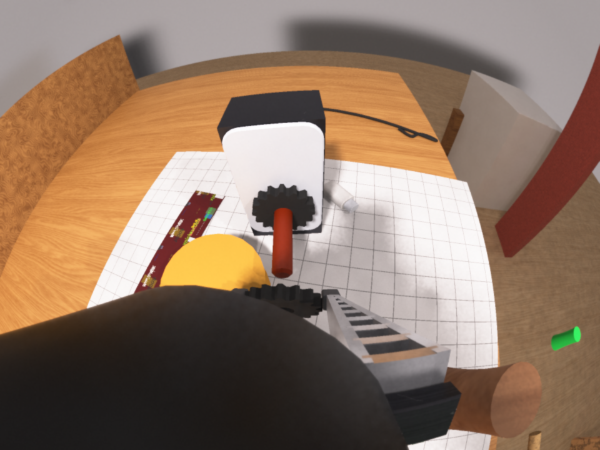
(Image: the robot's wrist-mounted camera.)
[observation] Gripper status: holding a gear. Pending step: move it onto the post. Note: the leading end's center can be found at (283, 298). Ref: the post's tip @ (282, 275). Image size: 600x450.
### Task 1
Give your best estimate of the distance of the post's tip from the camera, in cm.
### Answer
14.1 cm
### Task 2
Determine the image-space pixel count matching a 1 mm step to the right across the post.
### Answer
1.7
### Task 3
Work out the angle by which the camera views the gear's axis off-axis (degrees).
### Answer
71 degrees
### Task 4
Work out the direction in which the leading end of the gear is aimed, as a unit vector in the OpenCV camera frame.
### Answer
[0.02, -0.80, 0.59]
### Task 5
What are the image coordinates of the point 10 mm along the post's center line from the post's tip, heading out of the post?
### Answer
(282, 291)
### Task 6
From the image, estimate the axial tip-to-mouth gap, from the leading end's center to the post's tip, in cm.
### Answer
1.40 cm
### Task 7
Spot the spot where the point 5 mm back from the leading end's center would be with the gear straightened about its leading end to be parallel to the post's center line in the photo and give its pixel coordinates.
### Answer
(283, 306)
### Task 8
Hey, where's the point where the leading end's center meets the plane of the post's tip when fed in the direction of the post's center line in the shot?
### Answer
(283, 275)
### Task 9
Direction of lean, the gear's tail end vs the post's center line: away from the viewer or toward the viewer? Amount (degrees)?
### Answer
Toward, 1 degree
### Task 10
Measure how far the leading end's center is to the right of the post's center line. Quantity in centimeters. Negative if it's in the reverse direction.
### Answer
0.06
